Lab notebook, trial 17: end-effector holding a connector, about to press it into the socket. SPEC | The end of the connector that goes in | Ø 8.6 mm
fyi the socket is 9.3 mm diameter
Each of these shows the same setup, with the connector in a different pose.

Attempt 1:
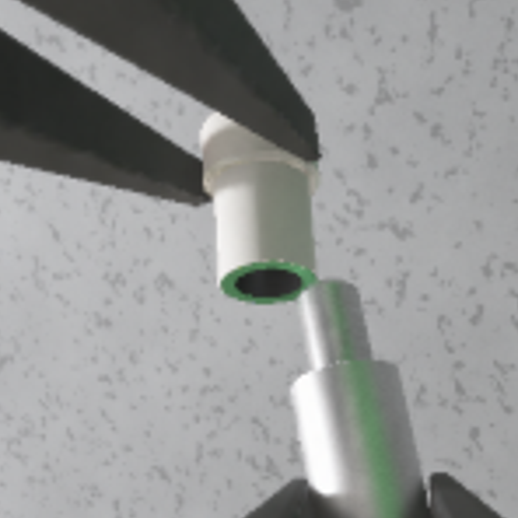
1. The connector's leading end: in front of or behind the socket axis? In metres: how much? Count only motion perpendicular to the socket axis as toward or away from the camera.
behind, 0.001 m
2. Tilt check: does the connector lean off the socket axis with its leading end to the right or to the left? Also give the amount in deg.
left, 5.9 degrees
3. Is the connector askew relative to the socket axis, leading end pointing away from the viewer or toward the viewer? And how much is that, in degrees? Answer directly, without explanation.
away, 0.5 degrees
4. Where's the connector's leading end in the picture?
(326, 288)
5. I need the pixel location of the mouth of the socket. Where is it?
(269, 283)

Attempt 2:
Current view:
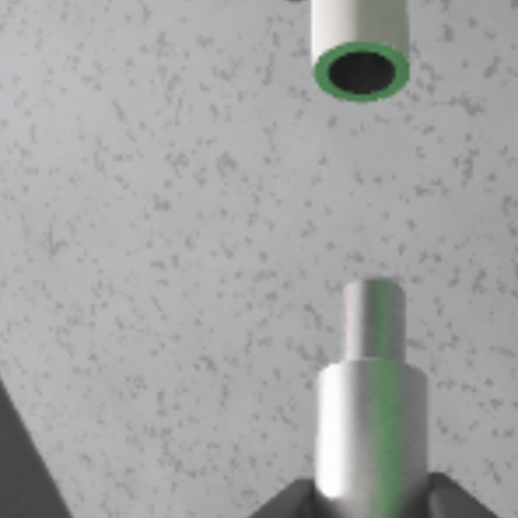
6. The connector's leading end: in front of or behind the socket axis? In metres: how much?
behind, 0.011 m
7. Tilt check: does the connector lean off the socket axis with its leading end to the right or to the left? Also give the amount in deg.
right, 2.1 degrees
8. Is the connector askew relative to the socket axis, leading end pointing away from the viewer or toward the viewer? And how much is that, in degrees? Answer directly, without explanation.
away, 0.4 degrees
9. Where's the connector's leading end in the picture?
(374, 284)
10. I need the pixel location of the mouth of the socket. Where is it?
(361, 73)
